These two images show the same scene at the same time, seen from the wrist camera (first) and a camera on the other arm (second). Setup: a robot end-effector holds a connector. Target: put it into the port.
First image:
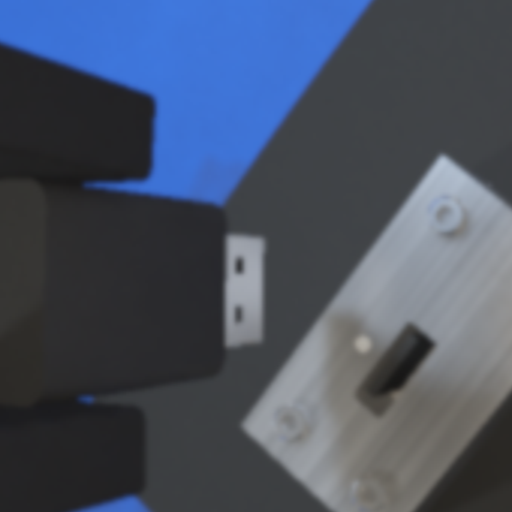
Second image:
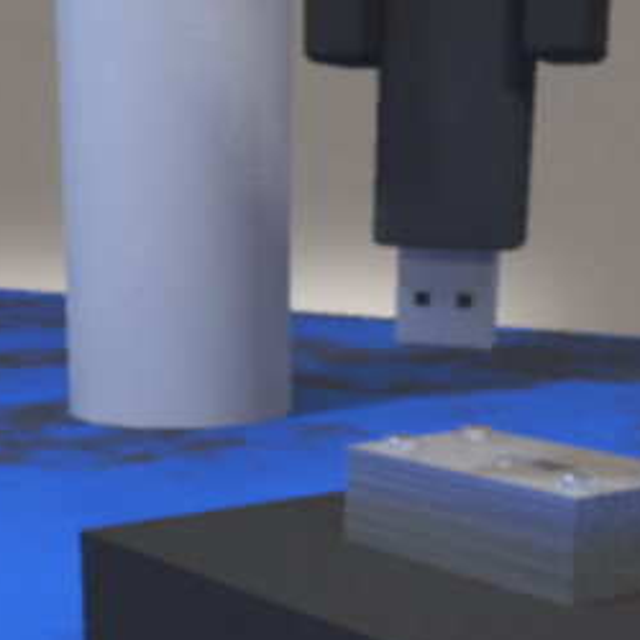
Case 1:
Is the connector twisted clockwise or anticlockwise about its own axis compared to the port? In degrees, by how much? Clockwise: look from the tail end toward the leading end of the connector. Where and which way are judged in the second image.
Anticlockwise, 37°
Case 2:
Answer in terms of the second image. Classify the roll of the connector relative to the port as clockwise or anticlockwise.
Anticlockwise
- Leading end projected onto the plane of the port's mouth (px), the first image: [304, 291]
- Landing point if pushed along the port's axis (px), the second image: [441, 476]
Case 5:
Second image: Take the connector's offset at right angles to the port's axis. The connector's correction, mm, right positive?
12 mm
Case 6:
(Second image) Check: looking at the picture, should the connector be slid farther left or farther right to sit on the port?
Farther right
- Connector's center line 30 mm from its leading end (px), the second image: [456, 92]
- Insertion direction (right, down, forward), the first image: [0.27, 0.01, 0.96]
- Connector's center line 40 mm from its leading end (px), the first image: [14, 292]
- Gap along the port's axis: 17 mm
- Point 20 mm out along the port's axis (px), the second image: [538, 310]
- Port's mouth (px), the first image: [394, 370]
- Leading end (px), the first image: [245, 289]
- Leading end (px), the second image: [444, 344]
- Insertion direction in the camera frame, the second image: [0.00, 0.96, 0.27]
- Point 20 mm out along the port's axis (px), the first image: [334, 380]
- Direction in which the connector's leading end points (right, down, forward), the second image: [-0.01, 0.95, 0.30]
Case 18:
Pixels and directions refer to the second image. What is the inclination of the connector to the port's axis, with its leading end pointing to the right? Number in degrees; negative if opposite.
-1
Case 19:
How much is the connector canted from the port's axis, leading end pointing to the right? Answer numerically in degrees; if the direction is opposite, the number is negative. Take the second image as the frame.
-1
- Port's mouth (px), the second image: [532, 462]
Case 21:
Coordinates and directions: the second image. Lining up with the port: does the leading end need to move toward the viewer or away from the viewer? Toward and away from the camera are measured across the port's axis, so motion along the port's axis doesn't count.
Away
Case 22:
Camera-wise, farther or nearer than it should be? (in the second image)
Nearer
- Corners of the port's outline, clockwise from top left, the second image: [486, 457], [513, 453], [579, 467], [552, 471]
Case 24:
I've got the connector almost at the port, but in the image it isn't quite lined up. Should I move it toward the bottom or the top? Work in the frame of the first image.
bottom
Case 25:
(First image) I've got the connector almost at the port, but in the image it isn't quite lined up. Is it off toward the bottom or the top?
top
